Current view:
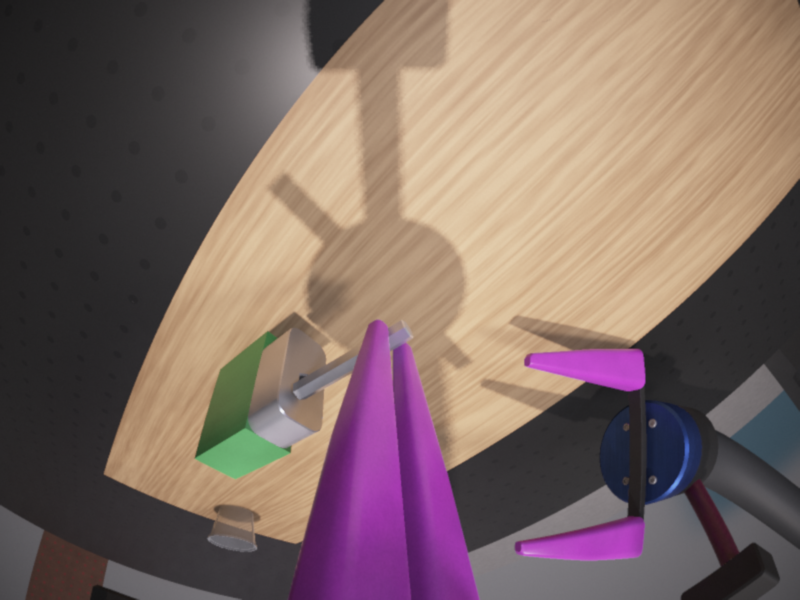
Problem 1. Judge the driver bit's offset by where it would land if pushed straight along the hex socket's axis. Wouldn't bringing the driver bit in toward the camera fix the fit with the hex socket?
No
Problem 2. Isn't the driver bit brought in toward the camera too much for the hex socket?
Yes
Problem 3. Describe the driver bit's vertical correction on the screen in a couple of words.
Move it up
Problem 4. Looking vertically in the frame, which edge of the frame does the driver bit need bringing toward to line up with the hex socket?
The top edge
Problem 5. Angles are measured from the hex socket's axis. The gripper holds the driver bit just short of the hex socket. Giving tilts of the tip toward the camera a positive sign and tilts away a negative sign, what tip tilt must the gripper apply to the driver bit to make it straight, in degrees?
-10°
